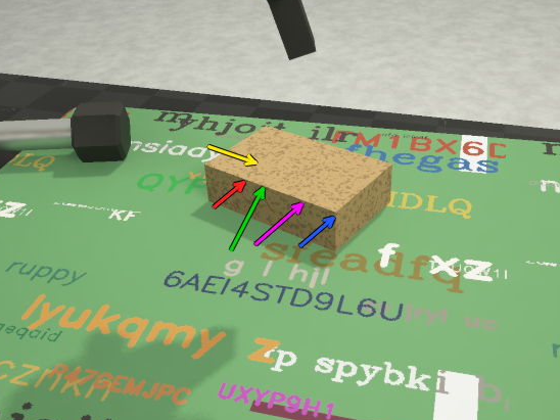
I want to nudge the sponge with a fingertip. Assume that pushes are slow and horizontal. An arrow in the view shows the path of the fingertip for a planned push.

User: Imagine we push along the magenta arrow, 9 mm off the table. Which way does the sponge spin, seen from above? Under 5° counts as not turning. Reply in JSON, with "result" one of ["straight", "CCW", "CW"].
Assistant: {"result": "CCW"}
